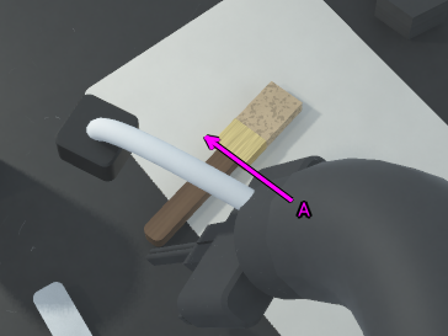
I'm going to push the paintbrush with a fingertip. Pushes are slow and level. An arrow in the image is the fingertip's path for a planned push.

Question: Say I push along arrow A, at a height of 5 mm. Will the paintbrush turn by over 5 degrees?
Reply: Yes
